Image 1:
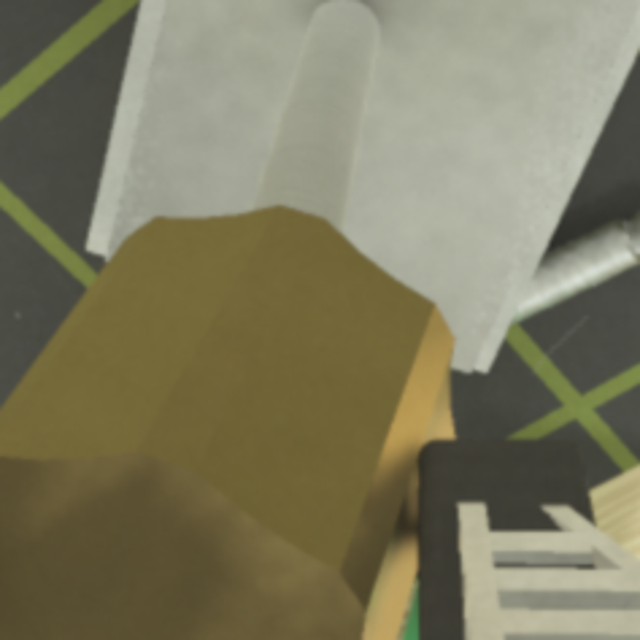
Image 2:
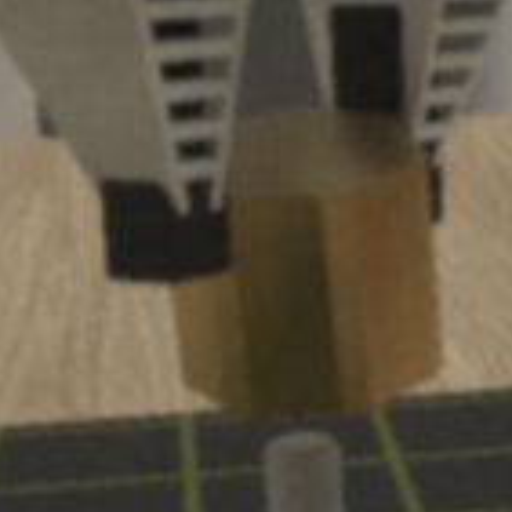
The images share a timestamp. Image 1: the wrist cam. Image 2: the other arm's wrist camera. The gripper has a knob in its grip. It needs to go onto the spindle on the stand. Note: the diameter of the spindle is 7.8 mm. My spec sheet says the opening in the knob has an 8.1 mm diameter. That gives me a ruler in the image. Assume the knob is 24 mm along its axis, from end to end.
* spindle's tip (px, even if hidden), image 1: (282,278)
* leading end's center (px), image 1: (276,363)
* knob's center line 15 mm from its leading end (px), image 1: (202,513)
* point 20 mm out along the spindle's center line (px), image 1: (239,447)
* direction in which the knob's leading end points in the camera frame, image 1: [0.25, -0.59, 0.77]
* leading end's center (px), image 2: (315,365)
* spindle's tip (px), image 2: (301,439)
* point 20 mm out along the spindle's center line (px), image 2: (289,256)
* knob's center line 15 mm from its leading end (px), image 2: (299,233)
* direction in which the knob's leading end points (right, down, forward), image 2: [0.05, 0.89, 0.45]
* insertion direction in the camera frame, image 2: [0.02, 0.96, 0.27]
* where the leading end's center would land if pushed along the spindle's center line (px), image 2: (320,440)
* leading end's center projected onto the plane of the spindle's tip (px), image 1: (290,300)

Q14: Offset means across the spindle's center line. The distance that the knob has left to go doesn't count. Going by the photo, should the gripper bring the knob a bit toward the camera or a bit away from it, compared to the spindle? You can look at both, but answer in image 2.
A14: A bit away from the camera, 0.7 mm.

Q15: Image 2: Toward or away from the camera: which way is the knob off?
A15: Toward the camera

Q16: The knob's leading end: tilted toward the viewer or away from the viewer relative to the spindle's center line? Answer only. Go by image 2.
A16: away

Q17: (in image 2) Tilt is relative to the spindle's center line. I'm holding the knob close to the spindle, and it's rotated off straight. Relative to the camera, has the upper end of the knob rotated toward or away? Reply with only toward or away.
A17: toward

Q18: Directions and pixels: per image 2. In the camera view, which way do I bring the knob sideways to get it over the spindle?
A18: To the left

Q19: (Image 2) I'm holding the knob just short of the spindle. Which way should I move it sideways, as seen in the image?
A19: Left.

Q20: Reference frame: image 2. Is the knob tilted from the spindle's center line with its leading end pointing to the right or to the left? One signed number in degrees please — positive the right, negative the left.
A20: 3
